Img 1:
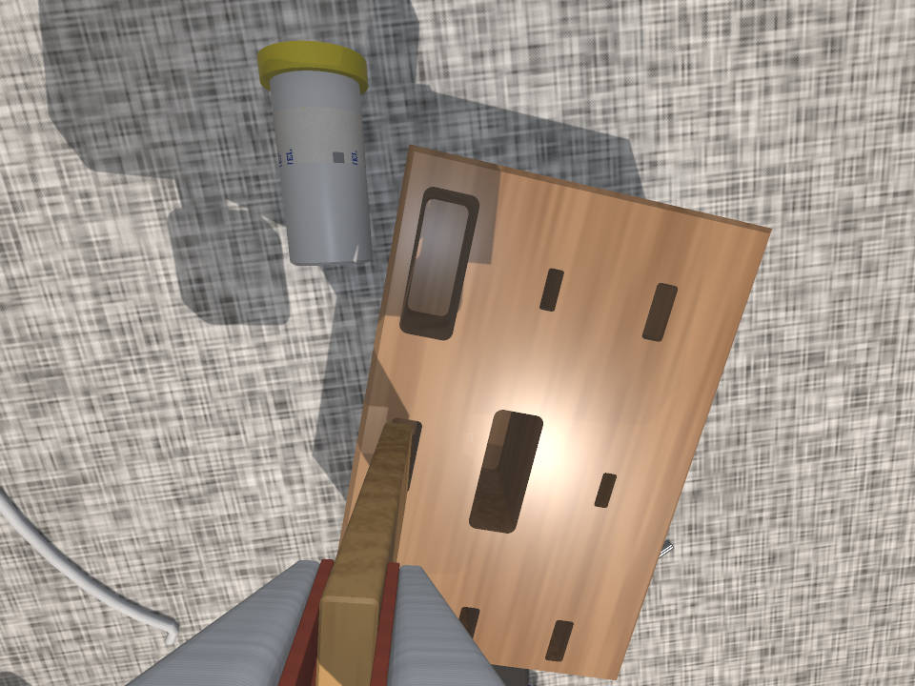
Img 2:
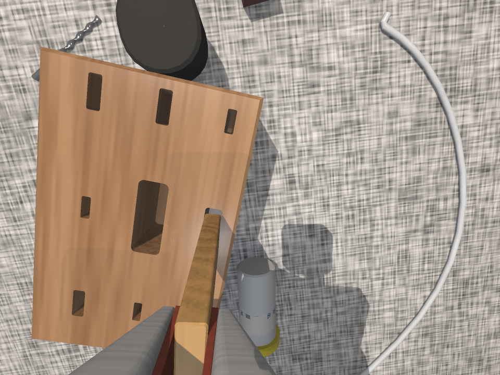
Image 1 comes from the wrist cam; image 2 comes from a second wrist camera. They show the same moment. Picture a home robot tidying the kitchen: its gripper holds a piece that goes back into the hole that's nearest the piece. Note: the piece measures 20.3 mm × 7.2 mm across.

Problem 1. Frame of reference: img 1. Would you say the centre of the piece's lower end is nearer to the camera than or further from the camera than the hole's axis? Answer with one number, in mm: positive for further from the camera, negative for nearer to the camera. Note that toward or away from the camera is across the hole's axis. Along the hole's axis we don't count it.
0

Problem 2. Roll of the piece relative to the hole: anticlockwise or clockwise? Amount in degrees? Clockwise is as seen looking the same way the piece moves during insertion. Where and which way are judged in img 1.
Anticlockwise, 7°

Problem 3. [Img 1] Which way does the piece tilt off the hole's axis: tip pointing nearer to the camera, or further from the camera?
Further

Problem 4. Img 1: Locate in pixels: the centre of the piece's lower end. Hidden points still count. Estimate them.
[395, 460]

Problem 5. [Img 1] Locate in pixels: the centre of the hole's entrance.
[400, 455]

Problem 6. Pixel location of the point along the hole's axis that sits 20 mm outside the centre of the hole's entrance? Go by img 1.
[394, 496]

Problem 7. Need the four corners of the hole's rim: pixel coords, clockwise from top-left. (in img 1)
[392, 416], [423, 422], [408, 493], [379, 488]

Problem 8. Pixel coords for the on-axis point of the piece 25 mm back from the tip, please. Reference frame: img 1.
[383, 511]

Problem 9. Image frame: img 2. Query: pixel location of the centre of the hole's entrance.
[210, 229]

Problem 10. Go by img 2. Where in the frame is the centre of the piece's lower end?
[211, 233]

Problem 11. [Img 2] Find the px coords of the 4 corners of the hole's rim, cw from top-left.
[205, 207], [222, 210], [214, 250], [198, 248]

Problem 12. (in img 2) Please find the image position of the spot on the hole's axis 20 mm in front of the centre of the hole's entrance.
[205, 248]

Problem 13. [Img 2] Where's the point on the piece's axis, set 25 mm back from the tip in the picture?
[206, 264]

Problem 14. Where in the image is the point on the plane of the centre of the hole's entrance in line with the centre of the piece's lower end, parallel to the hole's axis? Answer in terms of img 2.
[212, 230]

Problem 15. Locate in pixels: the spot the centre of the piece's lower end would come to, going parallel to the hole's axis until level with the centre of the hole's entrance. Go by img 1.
[396, 453]

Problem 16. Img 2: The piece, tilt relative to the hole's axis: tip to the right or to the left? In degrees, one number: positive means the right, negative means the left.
-2

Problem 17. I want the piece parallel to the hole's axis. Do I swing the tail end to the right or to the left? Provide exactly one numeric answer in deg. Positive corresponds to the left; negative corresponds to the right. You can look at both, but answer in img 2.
2

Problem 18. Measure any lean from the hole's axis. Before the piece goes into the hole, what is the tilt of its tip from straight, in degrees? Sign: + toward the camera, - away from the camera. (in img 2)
+3°
